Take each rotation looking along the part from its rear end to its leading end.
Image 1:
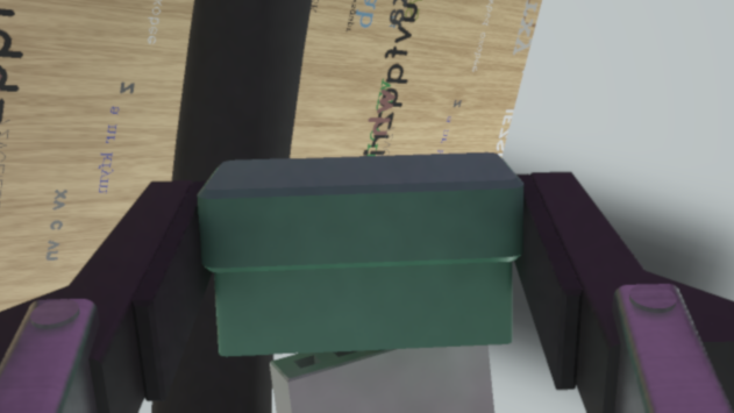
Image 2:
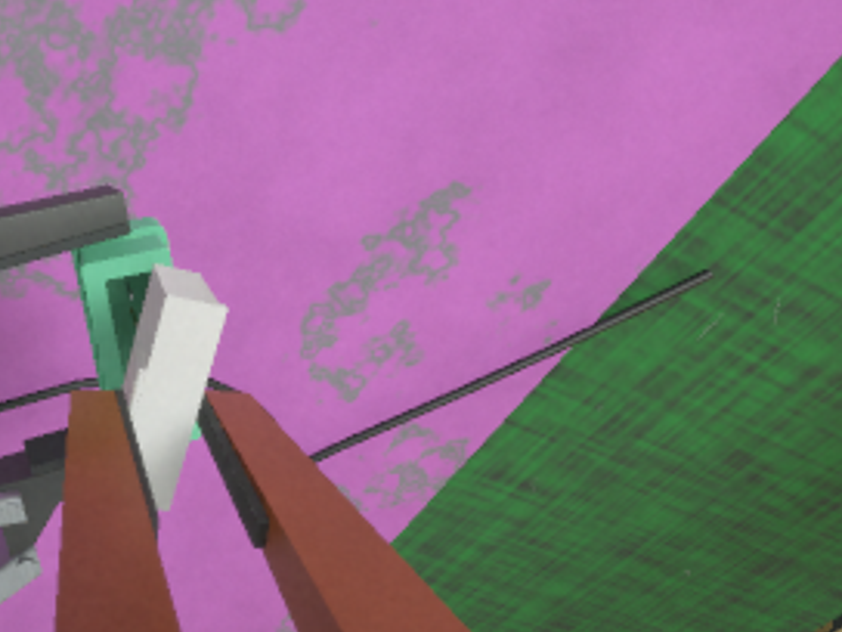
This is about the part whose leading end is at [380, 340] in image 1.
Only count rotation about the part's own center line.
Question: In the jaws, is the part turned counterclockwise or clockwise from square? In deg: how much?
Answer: Clockwise, 11.2 degrees
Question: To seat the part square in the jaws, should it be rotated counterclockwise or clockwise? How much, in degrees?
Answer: Counterclockwise, 11.2 degrees
